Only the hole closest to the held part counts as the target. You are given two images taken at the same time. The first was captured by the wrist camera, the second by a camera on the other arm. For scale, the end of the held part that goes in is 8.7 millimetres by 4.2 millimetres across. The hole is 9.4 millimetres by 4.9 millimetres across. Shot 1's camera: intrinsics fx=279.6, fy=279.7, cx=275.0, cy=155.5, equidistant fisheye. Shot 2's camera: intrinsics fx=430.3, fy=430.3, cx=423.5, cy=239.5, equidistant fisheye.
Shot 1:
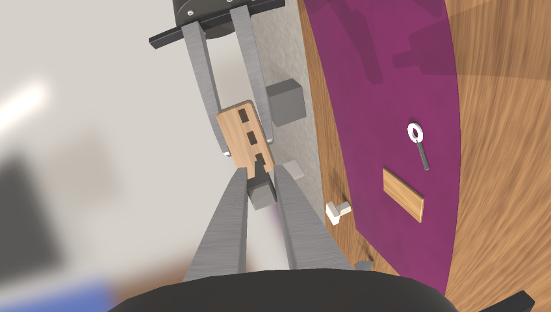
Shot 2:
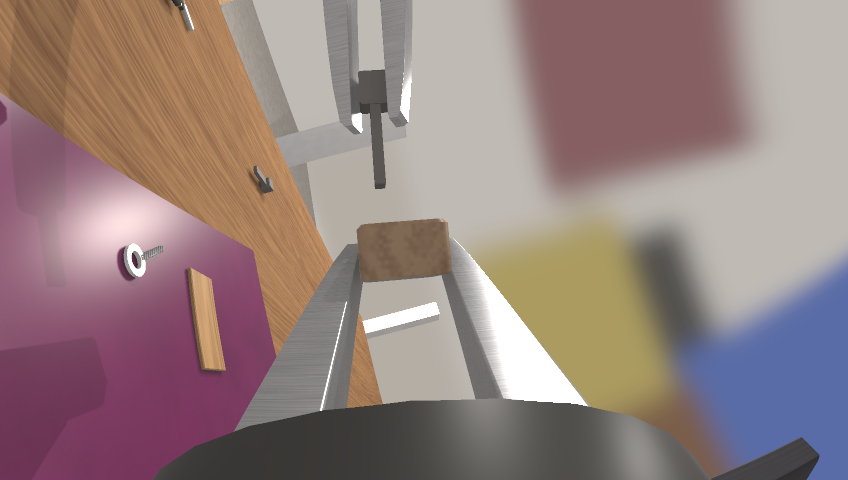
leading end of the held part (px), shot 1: (260, 166)
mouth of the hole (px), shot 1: (260, 159)
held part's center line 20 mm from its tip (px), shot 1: (260, 177)
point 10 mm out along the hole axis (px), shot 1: (260, 164)
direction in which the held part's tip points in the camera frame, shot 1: [-0.07, -0.27, 0.96]
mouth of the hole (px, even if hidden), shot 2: (384, 238)
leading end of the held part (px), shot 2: (380, 186)
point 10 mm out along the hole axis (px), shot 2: (382, 212)
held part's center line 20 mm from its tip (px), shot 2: (376, 137)
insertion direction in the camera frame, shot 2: [0.09, 0.99, -0.10]
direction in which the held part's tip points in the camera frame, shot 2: [0.09, 0.99, -0.10]
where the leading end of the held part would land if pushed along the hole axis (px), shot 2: (384, 237)
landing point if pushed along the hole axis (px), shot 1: (259, 157)
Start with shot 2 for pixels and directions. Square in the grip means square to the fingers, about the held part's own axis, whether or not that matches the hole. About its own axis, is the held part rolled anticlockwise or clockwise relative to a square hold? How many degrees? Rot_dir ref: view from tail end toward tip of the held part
17.4° anticlockwise
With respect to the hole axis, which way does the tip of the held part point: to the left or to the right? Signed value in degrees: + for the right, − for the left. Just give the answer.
0.0
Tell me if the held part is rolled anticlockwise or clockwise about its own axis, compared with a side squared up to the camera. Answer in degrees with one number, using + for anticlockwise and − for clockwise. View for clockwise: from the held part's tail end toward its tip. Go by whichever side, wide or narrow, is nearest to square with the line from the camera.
1.8
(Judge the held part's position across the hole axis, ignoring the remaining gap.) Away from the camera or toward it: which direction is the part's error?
Toward the camera.
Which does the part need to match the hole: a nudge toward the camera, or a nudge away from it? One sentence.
It needs a nudge away from the camera.
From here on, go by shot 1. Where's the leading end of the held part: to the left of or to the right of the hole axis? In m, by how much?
0.000 m
